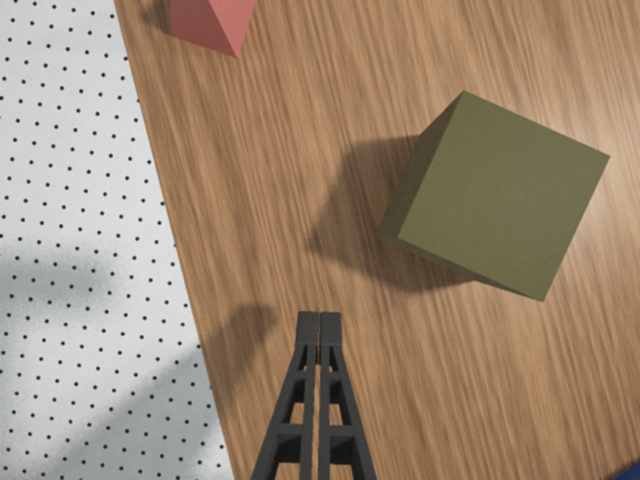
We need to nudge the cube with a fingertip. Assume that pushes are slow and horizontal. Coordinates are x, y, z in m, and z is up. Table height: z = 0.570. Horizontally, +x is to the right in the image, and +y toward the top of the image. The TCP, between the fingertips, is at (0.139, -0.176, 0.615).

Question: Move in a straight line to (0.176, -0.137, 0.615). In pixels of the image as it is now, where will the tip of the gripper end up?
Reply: (421, 216)

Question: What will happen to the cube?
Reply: It slides, and turns clockwise by about 15° (seen from above).
